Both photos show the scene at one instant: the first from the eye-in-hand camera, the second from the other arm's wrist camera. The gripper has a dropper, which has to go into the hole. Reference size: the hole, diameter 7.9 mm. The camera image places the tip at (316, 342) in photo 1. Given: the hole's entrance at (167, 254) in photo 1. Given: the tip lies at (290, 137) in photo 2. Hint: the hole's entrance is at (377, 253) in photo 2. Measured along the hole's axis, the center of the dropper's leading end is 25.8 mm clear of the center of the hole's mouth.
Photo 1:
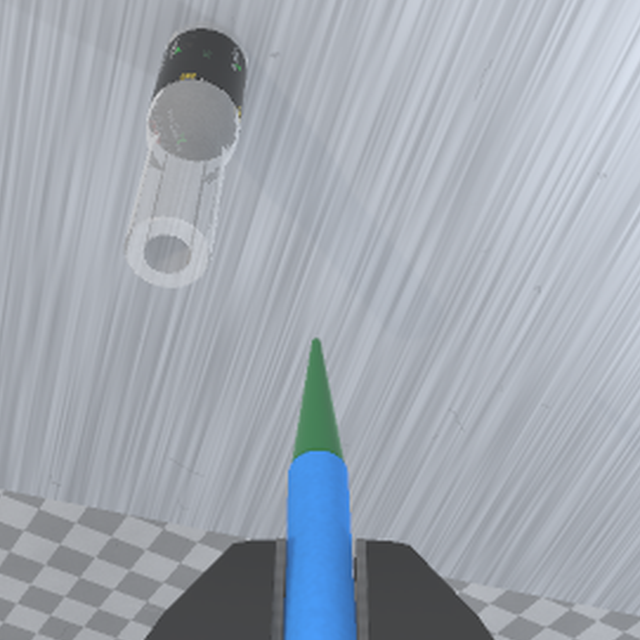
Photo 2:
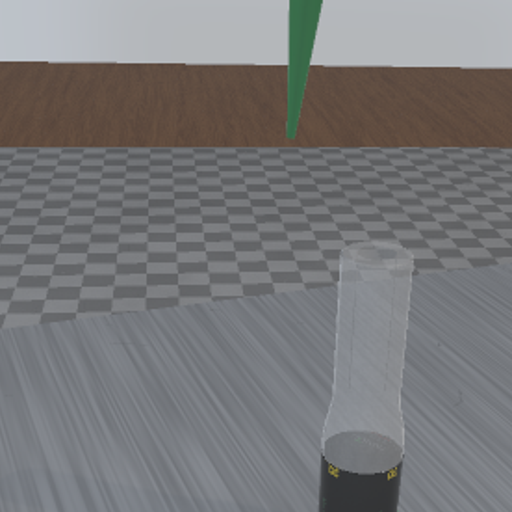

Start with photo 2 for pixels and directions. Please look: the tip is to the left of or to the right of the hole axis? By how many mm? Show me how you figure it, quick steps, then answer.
Tip at (290, 137), hole at (377, 253)
Gap along the axis ≈ 25.8 mm
Pushed straight in, it lands at (287, 284)
Its miss has a component of 88.0 px left
Scale that way ≈ 5.32 px/mm
Offset = 88.0 / 5.32 = 16.5 mm
So: left, 16.5 mm

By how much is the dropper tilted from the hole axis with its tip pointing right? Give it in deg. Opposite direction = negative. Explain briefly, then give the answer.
Tip at (290, 137)
20 mm back along its center line: (305, 7)
If it were straight, that would be at (293, 3)
The difference has a component of 11.9 px right
At about 6.54 px/mm, that's 11.9 / 6.54 = 1.8 mm
Its rear end leans asin(1.8 / 20) = 5° that way, so its tip points left
So: -5

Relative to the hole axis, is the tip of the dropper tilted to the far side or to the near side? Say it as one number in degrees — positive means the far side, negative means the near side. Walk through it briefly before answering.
Tip at (290, 137)
20 mm back along its center line: (305, 7)
If it were straight, that would be at (293, 3)
The difference has a component of 2.1 px to the near side
At about 0.85 px/mm, that's 2.1 / 0.85 = 2.5 mm
Its rear end leans asin(2.5 / 20) = 7° that way, so its tip points to the far side
So: 7

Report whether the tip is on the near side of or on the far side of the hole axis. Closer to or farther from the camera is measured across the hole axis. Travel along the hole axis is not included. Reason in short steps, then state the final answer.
Photo 2: tip at (290, 137), hole at (377, 253)
Photo 1: tip at (316, 342), hole at (167, 254)
Let g be the gap along the axis, d the offset away from photo 2's camera, and s the offset to the right in photo 2
s ≈ -16.5 mm
In photo 2 it looks 17.7 mm out along the axis: 0.94 g + 0.34 d + 0.02 s = 17.7
In photo 1 it looks 8.0 mm out along the axis: 0.59 g + 0.71 d - 0.38 s = 8.0
Solving: g = 26.2 mm, d = -19.3 mm
So: near side
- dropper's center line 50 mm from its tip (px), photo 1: (319, 588)
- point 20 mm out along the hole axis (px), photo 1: (151, 331)
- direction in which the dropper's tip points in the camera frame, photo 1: [-0.01, -0.51, 0.86]
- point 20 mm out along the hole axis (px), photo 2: (385, 149)
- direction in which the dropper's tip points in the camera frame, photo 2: [-0.12, 0.77, 0.62]
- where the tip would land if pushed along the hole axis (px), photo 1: (317, 240)

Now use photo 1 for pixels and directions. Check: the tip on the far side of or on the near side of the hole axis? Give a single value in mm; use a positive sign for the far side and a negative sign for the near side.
-6.2

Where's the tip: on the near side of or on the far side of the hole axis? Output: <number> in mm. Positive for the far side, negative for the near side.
-6.2
